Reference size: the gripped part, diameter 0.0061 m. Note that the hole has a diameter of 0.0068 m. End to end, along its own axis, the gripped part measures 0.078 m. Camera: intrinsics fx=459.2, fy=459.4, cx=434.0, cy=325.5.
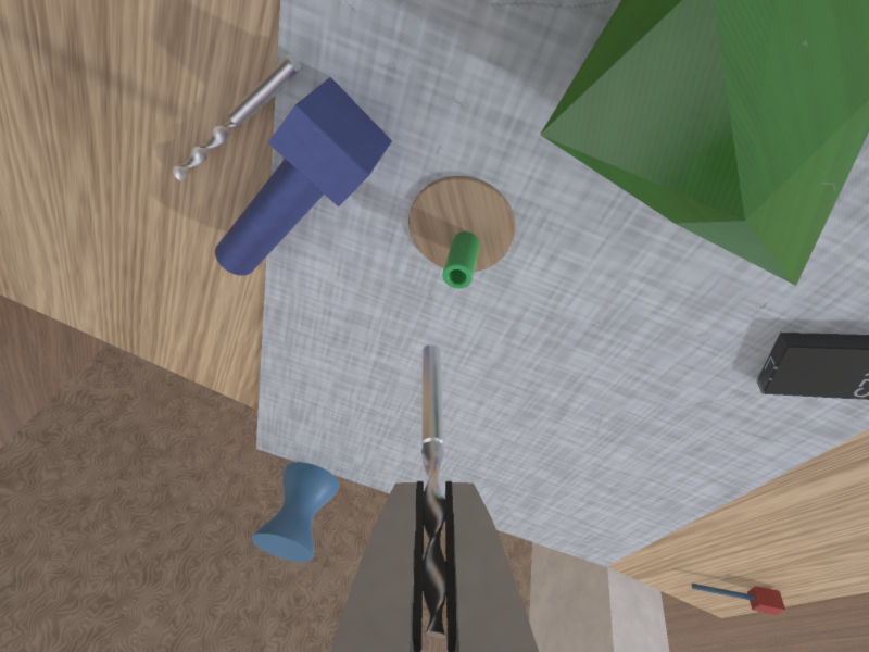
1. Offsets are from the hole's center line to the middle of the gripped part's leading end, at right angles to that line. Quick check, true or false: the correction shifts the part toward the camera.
True
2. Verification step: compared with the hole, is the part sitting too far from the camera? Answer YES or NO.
YES
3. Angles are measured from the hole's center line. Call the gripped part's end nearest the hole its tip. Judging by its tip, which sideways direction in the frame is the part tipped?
Left
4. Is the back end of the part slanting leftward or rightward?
It slants rightward.
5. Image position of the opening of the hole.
(457, 277)
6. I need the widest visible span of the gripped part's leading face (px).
15 px
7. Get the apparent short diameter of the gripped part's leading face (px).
10 px
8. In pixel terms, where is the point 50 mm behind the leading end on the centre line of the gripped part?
(433, 499)
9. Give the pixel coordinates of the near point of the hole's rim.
(459, 270)
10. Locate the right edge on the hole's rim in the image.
(465, 279)
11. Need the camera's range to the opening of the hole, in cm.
17.5 cm
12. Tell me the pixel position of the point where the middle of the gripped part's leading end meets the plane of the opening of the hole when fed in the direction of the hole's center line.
(451, 279)
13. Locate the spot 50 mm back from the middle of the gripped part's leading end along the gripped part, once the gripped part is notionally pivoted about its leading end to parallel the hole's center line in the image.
(391, 494)
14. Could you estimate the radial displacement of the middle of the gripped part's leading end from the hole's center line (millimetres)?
2.7 mm
